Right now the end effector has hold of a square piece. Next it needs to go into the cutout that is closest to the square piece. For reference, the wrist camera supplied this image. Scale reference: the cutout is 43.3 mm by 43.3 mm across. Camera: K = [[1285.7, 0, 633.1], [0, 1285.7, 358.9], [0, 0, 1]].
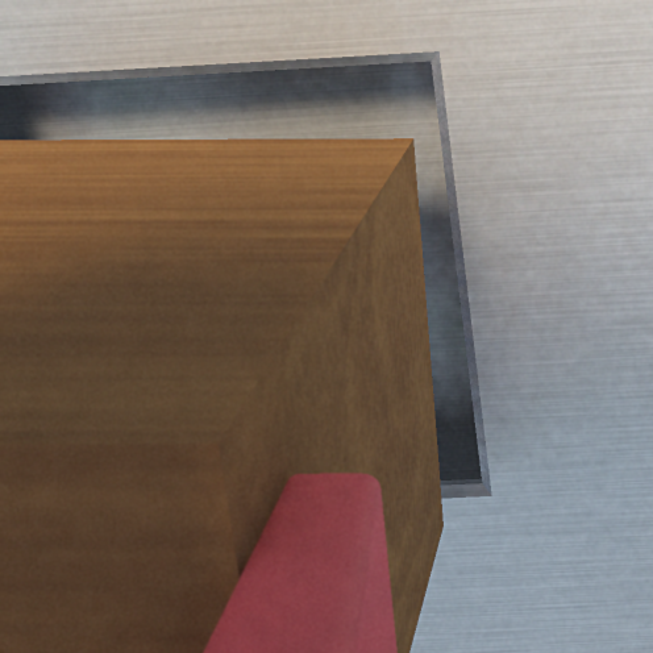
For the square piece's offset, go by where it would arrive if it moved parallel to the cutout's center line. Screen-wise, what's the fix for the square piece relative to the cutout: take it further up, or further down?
Take it further up on the screen.
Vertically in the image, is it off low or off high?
Low
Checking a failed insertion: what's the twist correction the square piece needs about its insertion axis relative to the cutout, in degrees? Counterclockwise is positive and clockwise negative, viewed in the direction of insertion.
3°
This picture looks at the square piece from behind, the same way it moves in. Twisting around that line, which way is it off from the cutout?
Clockwise.
